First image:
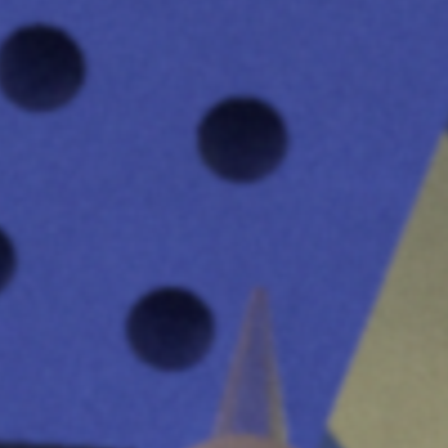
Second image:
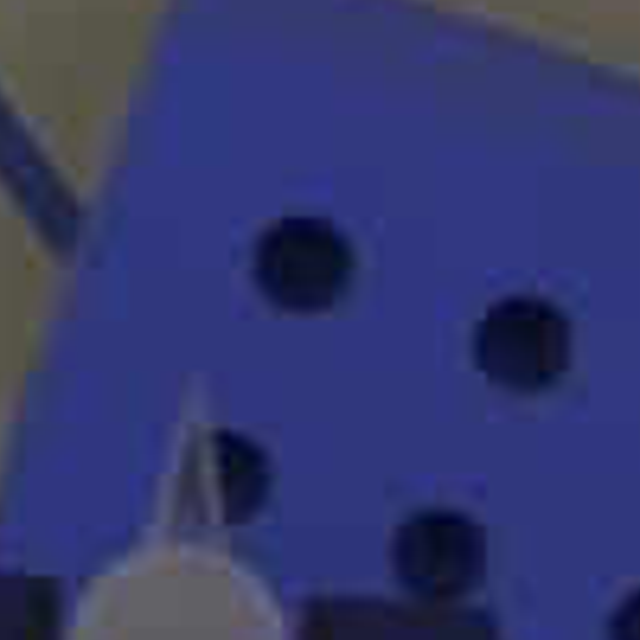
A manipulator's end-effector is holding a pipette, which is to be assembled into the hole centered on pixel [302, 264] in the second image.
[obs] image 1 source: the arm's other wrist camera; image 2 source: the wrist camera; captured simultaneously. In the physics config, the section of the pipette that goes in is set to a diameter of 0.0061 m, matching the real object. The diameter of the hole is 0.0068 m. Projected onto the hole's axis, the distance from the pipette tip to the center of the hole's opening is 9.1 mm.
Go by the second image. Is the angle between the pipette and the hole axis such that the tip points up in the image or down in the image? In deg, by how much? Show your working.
Tip at (196, 390)
30 mm back along its center line: (184, 558)
If it were straight, that would be at (183, 539)
The difference has a component of 18.6 px down in the image
At about 17.73 px/mm, that's 18.6 / 17.73 = 1.0 mm
Its rear end leans asin(1.0 / 30) = 2° that way, so its tip points up in the image
Final answer: up, 2 deg
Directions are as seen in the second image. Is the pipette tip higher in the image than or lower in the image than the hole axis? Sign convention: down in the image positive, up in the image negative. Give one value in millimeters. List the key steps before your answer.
Tip at (196, 390), hole at (302, 264)
Gap along the axis ≈ 9.1 mm
Pushed straight in, it lands at (199, 353)
Its miss has a component of 89.0 px down in the image
Scale that way ≈ 14.74 px/mm
Offset = 89.0 / 14.74 = 6.0 mm
Final answer: +6.0
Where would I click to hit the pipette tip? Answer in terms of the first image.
(259, 294)
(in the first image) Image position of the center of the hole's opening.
(170, 329)
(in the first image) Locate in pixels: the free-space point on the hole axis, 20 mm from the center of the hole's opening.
(155, 433)
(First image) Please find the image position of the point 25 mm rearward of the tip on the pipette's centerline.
(250, 417)
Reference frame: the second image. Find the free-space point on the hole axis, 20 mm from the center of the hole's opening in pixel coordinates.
(305, 342)
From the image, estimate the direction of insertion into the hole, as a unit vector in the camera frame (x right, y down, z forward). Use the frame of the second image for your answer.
[0.01, -0.17, 0.98]
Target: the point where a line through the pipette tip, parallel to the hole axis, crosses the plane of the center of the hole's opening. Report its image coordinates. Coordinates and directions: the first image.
(261, 252)
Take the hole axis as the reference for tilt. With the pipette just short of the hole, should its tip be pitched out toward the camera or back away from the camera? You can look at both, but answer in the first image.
Out toward the camera
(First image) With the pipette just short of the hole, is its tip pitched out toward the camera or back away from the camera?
Back away from the camera
